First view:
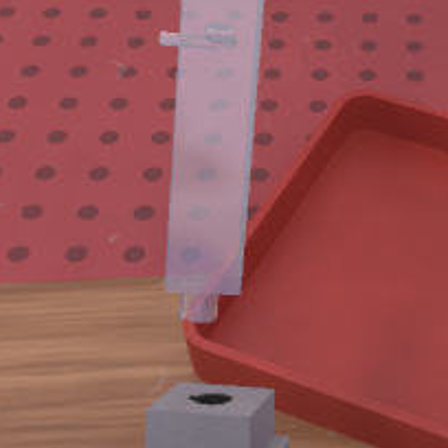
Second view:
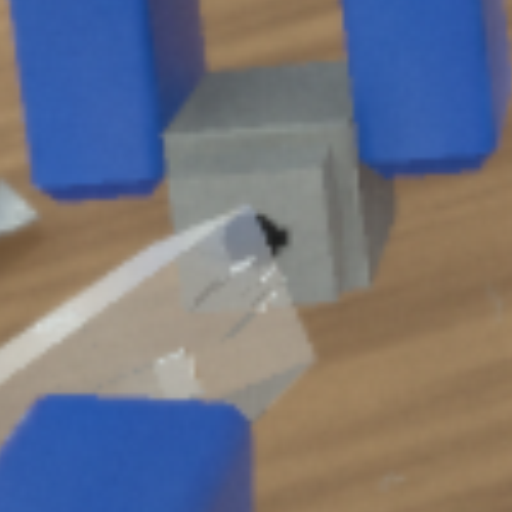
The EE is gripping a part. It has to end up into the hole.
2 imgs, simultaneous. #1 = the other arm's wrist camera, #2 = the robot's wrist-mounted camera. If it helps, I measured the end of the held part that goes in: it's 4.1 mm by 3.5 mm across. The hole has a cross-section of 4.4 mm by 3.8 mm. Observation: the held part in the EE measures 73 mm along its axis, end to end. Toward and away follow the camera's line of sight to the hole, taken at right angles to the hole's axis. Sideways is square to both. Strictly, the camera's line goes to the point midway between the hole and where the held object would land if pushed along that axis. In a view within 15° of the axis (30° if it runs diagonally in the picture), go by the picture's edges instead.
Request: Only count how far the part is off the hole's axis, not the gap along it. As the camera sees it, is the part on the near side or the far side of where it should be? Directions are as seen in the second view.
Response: the near side
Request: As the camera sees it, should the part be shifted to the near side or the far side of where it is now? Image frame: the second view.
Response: the far side
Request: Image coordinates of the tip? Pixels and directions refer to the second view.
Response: [252, 284]
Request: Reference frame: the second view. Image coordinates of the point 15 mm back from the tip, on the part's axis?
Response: [184, 342]
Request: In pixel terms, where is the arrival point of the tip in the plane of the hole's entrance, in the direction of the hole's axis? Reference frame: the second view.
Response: [274, 239]
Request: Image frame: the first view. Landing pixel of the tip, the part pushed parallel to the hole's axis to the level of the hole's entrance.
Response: [198, 397]
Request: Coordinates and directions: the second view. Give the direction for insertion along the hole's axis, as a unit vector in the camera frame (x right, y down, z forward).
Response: [0.06, -0.14, 0.99]
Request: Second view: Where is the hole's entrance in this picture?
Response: [252, 240]
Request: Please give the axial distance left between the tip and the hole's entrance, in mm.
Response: 9.0
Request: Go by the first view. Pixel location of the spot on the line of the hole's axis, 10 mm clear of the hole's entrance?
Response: [214, 308]
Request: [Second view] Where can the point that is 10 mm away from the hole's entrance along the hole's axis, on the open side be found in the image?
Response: [226, 291]
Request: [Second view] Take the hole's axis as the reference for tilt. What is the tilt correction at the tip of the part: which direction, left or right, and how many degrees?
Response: Left, 9°
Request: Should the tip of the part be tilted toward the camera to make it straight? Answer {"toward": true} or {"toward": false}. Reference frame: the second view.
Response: {"toward": true}
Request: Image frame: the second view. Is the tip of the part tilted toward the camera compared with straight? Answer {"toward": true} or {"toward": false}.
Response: {"toward": false}
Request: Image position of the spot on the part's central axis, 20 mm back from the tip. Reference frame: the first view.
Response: [212, 134]
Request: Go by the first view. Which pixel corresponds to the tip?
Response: [199, 316]
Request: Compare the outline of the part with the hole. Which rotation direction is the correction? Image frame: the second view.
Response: Clockwise
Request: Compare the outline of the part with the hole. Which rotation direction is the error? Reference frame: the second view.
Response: Counterclockwise
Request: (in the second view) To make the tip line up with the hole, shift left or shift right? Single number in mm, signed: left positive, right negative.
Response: 1.4
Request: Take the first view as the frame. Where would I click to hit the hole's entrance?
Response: [212, 398]
